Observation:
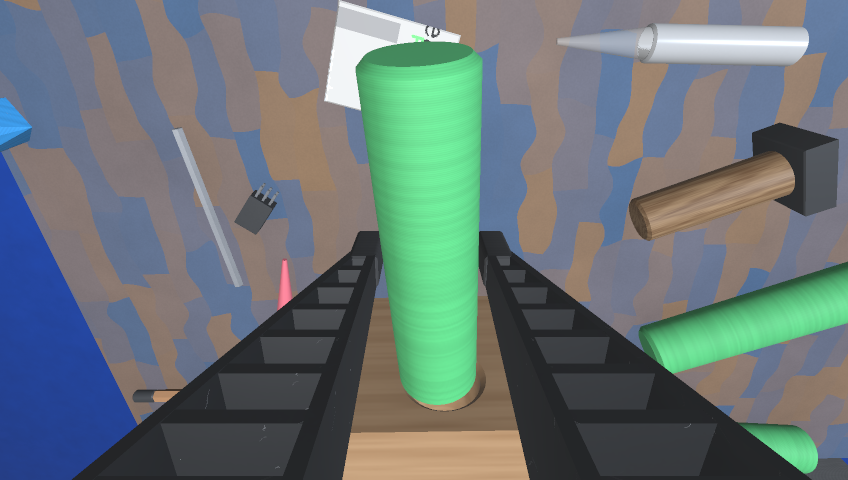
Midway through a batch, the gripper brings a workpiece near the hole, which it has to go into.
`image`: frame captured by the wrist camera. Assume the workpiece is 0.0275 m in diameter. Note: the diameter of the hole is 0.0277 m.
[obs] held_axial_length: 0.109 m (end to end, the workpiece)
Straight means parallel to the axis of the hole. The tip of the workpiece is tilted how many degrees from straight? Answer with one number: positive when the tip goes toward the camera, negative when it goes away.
-8°
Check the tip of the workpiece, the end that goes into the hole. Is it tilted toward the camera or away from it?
Away from it
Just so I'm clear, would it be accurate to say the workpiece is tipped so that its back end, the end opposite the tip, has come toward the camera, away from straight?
Yes
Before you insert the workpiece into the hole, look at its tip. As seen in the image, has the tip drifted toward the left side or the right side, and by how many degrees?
The right side, 2 degrees
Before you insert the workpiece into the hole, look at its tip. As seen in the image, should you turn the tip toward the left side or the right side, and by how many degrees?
The left side, 2 degrees
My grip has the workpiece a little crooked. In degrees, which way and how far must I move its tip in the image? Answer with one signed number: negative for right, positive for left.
2°
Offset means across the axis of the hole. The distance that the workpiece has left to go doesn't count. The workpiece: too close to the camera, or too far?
Too close
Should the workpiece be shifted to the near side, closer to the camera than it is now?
No
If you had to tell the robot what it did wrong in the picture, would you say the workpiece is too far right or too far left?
I'd say it's too far left.
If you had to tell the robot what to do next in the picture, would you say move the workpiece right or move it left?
I'd say move it right.
